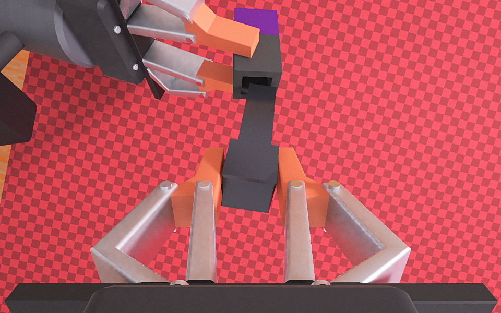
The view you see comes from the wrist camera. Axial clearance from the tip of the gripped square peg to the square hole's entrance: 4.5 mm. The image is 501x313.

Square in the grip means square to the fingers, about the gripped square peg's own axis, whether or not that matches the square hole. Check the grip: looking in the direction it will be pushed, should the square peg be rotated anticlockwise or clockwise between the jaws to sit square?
It should be rotated anticlockwise between the jaws.
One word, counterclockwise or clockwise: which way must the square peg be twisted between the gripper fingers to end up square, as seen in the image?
counterclockwise
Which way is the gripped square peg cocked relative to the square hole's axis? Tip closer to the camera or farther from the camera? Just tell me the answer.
farther
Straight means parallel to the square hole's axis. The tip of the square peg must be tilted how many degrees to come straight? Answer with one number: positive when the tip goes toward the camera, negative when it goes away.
+21.1°
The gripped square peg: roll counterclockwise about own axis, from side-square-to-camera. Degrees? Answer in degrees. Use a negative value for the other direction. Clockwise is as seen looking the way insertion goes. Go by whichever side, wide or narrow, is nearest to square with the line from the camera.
-0.3
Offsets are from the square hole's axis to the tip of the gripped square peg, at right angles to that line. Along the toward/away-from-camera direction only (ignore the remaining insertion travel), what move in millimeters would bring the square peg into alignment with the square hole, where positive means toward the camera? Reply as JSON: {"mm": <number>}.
{"mm": 5}
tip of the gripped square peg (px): (261, 96)
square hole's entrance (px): (256, 86)
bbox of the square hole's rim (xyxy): [240, 76, 272, 95]
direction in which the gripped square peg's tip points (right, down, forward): [0.11, -0.71, 0.70]
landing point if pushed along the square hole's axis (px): (261, 91)
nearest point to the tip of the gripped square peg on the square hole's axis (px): (256, 92)
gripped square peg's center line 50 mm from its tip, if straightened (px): (264, 167)
